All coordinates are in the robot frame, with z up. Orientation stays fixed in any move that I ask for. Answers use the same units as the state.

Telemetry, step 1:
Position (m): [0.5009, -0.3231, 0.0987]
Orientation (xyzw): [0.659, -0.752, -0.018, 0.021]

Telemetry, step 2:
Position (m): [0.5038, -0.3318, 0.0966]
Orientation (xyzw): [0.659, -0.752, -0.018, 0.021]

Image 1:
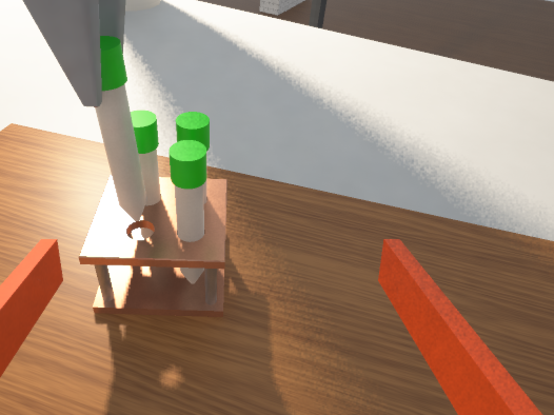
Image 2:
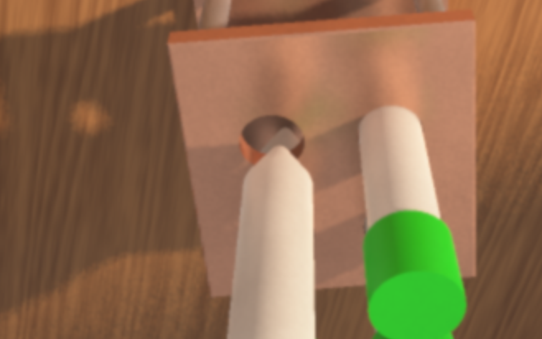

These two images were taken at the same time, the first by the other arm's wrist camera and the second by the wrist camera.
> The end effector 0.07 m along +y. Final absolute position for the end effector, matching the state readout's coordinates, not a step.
[0.5038, -0.2618, 0.0966]

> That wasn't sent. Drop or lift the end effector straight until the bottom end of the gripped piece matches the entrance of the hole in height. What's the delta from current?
[0.0000, 0.0000, -0.0047]
